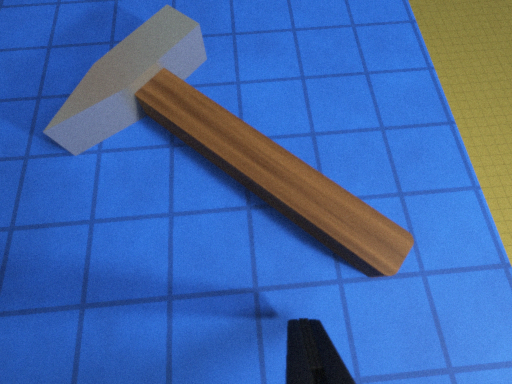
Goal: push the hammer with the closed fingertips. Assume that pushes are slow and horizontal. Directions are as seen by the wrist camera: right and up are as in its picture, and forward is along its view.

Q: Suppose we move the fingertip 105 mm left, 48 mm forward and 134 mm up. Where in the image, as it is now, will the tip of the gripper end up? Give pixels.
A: [137, 97]

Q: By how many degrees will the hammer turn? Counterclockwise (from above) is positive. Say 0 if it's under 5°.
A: 0

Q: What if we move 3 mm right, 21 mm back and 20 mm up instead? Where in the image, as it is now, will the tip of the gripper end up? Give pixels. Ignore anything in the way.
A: [317, 303]

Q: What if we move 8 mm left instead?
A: [286, 326]
